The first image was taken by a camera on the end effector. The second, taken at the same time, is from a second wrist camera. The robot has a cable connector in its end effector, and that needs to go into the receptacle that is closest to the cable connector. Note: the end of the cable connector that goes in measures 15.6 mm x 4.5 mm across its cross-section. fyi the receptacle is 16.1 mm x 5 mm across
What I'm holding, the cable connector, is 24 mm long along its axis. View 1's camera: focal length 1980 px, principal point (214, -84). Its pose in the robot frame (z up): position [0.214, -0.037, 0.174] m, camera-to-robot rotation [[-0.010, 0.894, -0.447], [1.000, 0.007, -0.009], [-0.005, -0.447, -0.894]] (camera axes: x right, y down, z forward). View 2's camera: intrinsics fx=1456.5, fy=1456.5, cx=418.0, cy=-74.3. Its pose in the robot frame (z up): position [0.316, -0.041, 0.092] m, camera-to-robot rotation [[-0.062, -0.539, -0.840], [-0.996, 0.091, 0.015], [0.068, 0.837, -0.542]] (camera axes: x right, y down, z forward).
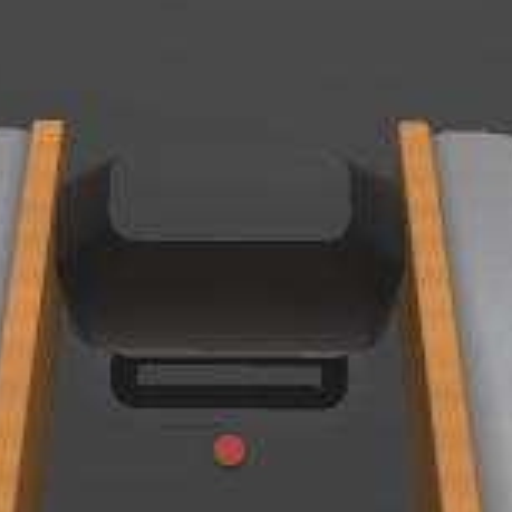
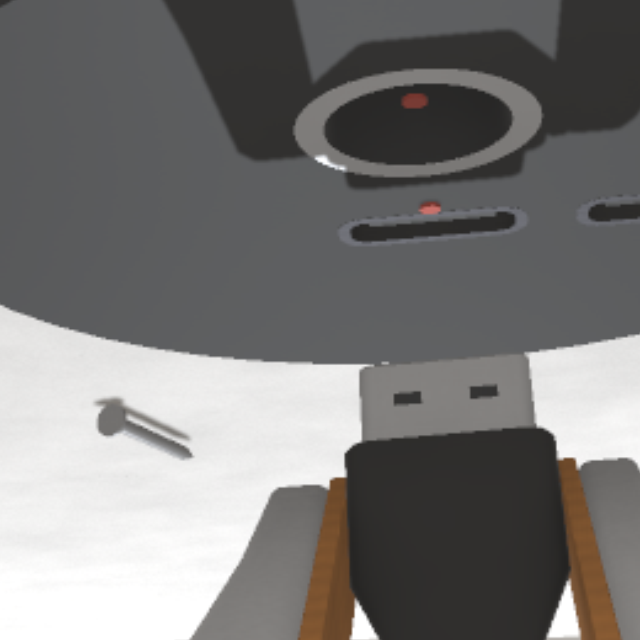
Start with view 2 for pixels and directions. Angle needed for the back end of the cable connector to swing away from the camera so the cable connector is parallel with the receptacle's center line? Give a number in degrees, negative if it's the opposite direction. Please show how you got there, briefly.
Leading end at (443, 365)
20 mm back along its center line: (462, 601)
If it were straight, that would be at (462, 601)
The difference has a component of 0.0 px away from the camera
At about 1.8 px/mm, that's 0.0 / 1.8 = 0.0 mm
Its back end leans asin(0.0 / 20) = 0° that way
Answer: 0
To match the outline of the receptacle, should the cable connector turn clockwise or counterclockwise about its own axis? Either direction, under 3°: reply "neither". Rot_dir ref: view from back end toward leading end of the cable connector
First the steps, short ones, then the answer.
Across its leading end, its midline runs from (359, 372) to (528, 357)
Matched to the receptacle, that would run from (359, 372) to (528, 357)
So it's rolled about 0°
Answer: neither
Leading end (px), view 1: (229, 321)
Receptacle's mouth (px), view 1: (229, 372)
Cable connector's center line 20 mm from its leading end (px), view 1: (229, 221)
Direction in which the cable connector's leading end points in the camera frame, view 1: [0.01, 0.45, 0.89]
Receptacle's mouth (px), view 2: (433, 226)
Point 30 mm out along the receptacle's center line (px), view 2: (458, 557)
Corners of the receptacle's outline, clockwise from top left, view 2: (347, 224), (515, 209), (515, 228), (353, 243)
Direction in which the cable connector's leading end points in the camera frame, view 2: [-0.07, -0.84, 0.54]
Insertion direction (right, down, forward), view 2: [-0.07, -0.84, 0.54]
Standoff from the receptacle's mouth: 13.5 mm
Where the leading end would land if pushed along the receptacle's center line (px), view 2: (433, 226)
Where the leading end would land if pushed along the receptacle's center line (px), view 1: (229, 374)
